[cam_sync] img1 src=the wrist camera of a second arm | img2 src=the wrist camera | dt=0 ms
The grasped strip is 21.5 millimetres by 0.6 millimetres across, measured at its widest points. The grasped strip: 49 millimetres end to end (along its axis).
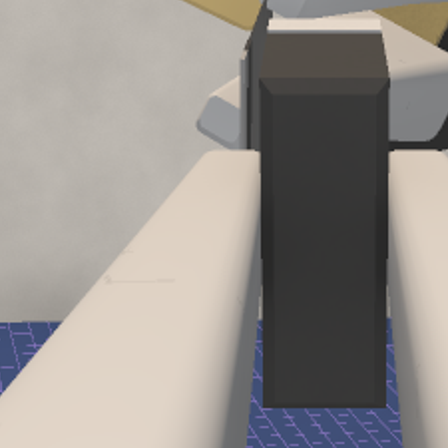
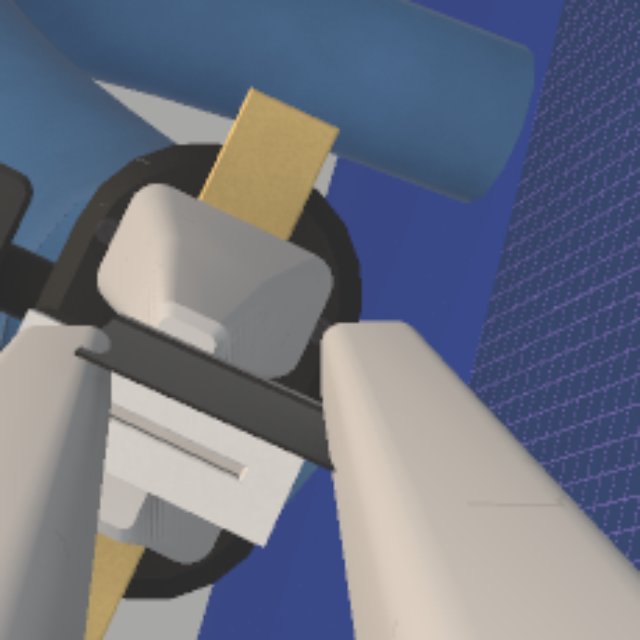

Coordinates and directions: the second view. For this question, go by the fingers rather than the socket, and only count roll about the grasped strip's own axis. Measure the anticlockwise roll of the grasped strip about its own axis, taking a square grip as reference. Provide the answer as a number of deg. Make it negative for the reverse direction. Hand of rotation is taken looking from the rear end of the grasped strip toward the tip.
-25

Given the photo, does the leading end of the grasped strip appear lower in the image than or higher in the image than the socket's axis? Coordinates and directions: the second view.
Higher

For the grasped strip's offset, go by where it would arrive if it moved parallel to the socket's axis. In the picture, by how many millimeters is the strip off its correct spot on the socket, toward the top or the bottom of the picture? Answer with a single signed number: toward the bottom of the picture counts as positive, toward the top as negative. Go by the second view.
-7.5 mm

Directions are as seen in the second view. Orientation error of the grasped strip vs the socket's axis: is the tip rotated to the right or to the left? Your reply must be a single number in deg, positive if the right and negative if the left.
1

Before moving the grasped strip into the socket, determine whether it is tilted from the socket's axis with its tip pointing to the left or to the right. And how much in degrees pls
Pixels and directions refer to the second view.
Right, 1°

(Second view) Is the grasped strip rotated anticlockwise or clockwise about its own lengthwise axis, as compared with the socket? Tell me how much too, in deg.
Anticlockwise, 1°

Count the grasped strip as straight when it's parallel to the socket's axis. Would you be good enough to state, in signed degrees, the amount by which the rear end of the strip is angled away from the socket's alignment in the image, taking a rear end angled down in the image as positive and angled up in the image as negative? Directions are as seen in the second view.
+2°

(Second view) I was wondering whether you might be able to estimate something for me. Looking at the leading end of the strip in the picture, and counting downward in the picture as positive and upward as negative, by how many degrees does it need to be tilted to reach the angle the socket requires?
+2°

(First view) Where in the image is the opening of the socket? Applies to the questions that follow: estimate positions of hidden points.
(324, 163)

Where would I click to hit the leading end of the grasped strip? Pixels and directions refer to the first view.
(241, 143)

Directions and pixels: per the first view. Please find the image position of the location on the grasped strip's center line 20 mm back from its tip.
(255, 96)

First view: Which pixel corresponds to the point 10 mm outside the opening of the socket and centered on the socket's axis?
(324, 134)

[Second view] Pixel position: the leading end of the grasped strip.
(223, 362)

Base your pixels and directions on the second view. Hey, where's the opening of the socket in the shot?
(145, 427)

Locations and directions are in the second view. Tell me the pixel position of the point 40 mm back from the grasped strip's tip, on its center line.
(220, 404)

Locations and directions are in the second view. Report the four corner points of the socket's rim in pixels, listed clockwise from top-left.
(52, 376), (244, 468), (239, 478), (47, 387)

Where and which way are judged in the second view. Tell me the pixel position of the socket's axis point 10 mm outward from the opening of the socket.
(141, 435)

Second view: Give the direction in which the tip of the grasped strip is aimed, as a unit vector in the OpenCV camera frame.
[0.02, 0.06, 1.00]

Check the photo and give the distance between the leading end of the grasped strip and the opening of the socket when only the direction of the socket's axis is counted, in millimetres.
18.8 mm

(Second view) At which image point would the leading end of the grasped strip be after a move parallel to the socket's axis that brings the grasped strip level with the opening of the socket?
(222, 354)

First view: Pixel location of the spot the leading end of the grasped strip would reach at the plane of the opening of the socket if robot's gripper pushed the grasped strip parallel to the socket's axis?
(231, 198)

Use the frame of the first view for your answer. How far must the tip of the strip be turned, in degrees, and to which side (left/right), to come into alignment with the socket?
2 degrees, right

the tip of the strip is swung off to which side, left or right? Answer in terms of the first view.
left

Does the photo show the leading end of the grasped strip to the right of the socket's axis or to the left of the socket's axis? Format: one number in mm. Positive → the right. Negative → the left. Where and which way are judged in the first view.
-9.8
